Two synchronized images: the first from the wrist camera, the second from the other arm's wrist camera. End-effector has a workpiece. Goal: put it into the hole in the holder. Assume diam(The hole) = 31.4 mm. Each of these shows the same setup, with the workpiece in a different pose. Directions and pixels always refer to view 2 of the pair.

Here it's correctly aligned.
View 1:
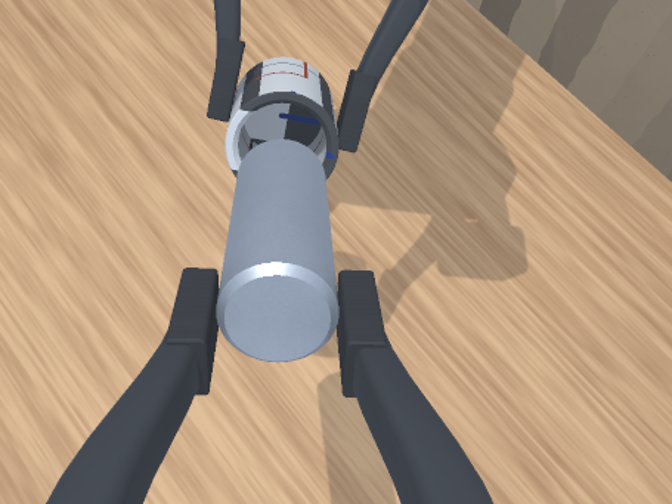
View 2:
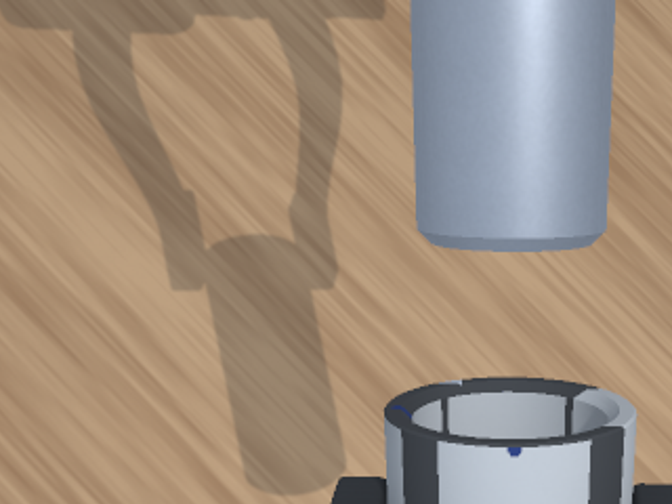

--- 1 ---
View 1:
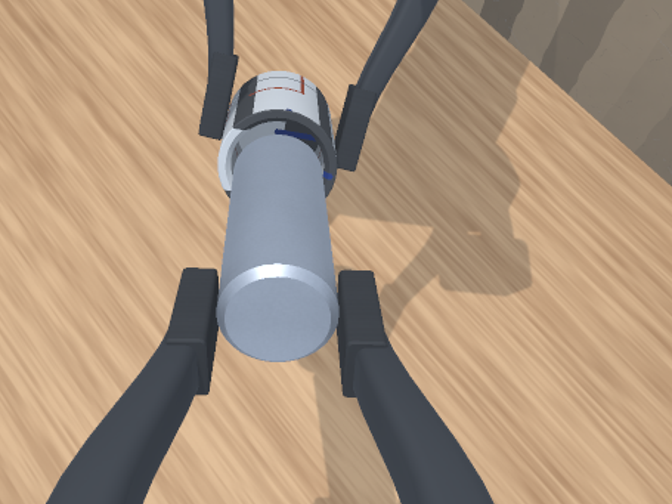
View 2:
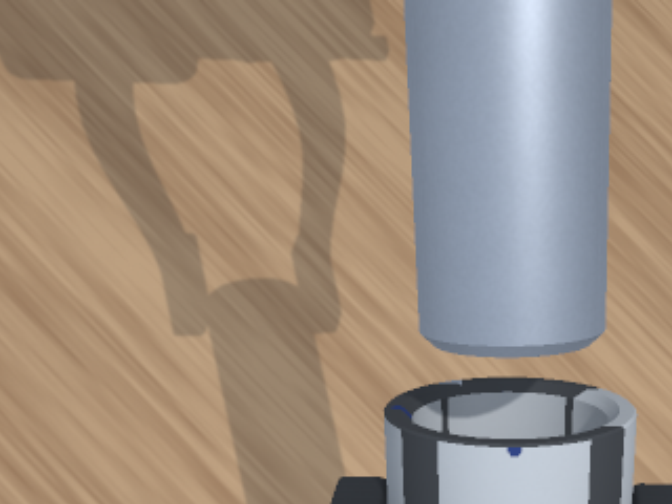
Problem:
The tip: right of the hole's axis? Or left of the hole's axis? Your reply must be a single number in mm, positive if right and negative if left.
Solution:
0.3
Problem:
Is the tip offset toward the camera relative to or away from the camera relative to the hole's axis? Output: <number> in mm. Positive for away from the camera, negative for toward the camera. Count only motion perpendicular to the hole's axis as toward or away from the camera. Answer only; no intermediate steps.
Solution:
-2.8
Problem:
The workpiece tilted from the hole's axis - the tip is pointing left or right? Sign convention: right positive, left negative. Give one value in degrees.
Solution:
1
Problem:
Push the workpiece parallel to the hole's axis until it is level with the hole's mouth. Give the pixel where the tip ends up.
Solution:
(512, 411)
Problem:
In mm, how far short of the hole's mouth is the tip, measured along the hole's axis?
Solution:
11.0 mm

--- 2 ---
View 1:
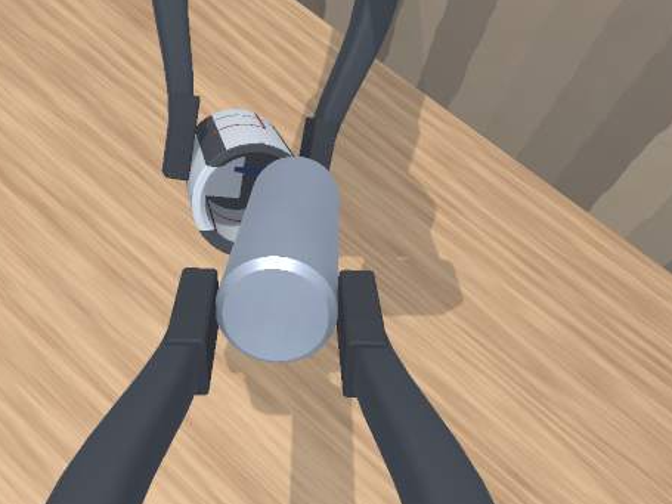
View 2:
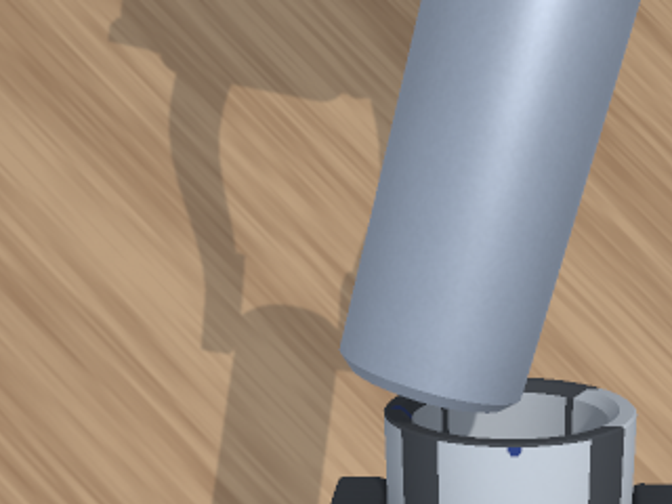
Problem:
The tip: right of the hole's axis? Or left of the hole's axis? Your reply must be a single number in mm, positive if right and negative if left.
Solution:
-12.7
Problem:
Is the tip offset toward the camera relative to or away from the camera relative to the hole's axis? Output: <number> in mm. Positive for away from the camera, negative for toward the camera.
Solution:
-5.4
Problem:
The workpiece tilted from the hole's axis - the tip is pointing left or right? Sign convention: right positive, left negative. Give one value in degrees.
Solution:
-16
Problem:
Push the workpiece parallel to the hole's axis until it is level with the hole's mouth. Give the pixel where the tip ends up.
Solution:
(429, 416)
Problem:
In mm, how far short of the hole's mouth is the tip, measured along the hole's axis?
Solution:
5.0 mm

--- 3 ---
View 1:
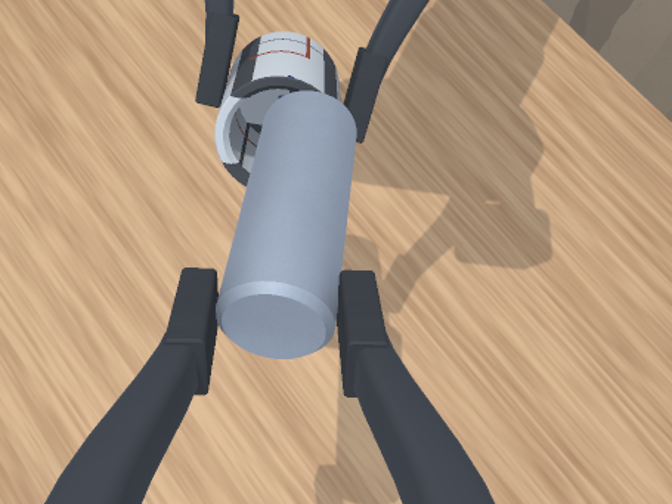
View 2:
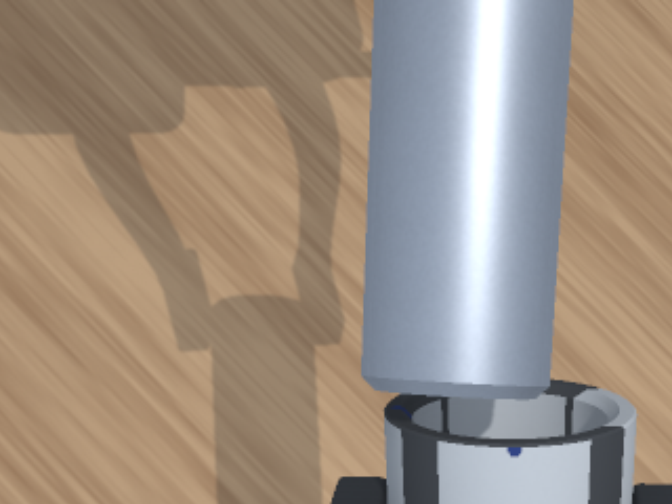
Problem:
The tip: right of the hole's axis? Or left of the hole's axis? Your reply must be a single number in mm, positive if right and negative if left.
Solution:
-8.5
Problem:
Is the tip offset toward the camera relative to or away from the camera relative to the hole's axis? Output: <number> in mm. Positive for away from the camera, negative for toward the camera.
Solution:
-7.7
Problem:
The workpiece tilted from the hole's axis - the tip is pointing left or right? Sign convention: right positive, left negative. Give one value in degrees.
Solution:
-3
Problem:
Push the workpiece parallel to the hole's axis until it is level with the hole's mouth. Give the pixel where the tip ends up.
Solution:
(455, 420)
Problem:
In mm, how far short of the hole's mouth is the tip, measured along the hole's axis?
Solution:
4.0 mm
